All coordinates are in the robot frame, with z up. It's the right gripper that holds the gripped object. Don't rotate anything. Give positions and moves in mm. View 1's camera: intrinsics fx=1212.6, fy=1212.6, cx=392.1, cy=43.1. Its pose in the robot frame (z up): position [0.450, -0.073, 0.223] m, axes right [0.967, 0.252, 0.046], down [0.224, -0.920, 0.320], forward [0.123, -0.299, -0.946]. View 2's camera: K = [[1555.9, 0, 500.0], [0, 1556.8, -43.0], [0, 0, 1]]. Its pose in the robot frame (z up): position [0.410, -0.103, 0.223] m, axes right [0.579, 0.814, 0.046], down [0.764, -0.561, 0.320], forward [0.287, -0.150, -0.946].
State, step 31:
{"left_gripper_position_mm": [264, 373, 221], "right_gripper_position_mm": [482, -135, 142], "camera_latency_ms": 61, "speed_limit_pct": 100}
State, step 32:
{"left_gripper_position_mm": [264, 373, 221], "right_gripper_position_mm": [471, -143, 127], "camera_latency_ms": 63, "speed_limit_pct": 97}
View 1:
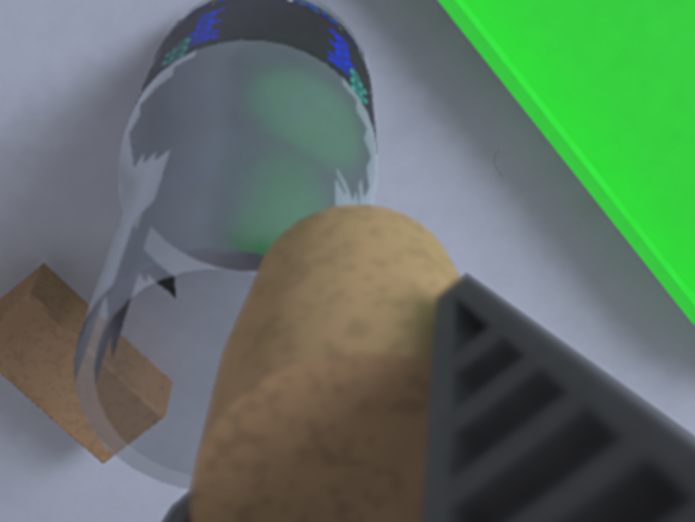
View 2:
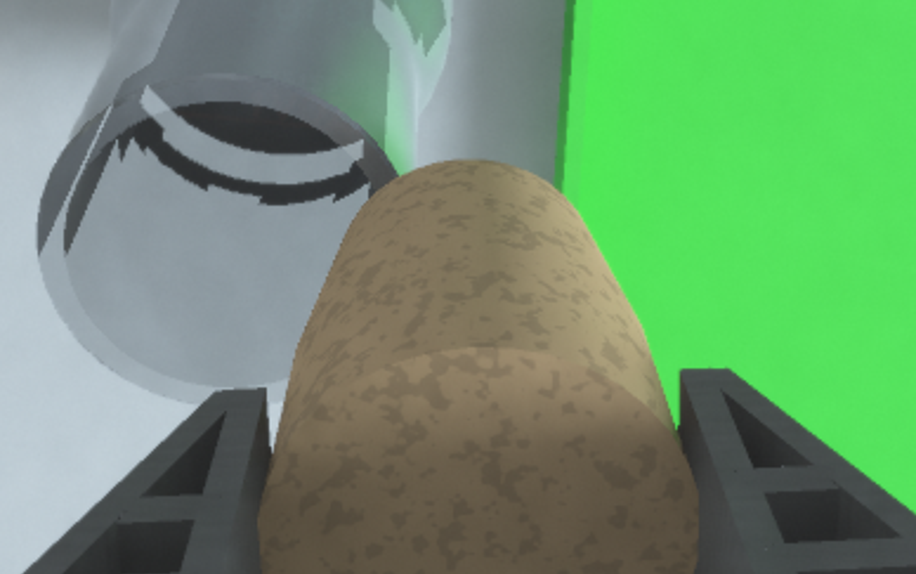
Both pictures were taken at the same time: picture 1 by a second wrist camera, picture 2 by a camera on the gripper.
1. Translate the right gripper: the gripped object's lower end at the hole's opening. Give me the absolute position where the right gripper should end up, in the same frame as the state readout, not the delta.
[458, -160, 122]
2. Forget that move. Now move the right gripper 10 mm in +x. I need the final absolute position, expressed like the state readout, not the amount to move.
[481, -143, 127]
